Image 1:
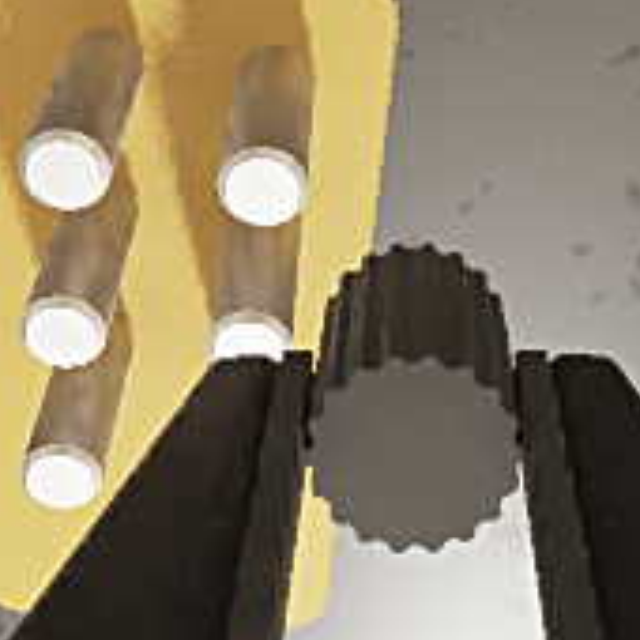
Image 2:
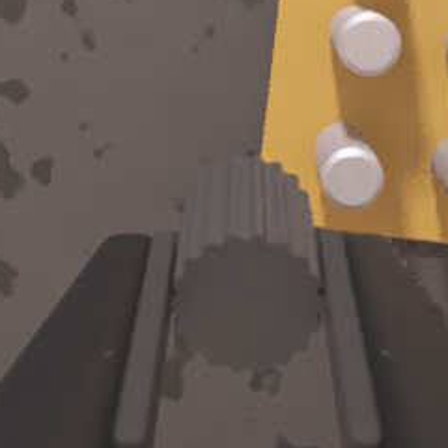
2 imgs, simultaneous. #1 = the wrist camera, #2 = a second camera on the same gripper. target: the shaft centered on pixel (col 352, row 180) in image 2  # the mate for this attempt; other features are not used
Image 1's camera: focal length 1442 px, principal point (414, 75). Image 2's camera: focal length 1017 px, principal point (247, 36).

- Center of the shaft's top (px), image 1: (261, 191)
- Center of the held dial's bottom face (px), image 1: (414, 328)
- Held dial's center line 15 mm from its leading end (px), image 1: (414, 416)
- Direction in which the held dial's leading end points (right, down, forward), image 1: [0.00, -0.26, 0.97]
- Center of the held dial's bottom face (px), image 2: (247, 214)
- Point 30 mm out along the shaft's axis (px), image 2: (373, 237)
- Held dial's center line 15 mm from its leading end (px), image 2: (247, 276)
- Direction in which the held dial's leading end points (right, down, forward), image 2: [0.00, -0.26, 0.97]
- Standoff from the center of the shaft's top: 22 mm
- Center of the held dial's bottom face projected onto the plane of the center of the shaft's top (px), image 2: (251, 176)
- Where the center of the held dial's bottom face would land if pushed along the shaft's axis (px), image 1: (407, 193)
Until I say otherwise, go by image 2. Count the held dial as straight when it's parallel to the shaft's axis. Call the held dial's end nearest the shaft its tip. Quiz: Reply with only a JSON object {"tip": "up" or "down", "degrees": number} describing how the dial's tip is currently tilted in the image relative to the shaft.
{"tip": "up", "degrees": 11}
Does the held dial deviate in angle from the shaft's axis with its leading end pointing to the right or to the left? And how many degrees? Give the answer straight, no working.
2 degrees left
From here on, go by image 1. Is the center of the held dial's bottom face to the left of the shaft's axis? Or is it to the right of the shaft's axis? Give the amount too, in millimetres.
14 mm right
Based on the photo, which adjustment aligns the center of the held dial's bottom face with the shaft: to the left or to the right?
Left
